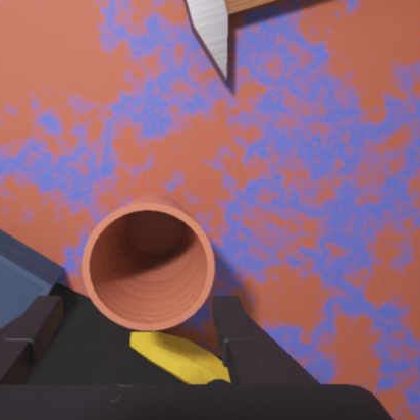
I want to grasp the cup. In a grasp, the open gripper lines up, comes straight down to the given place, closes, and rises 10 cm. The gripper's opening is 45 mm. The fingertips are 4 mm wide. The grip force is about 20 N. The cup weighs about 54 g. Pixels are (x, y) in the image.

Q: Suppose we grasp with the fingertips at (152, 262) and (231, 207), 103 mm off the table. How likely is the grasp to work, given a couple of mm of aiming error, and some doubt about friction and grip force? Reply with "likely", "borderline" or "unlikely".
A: unlikely
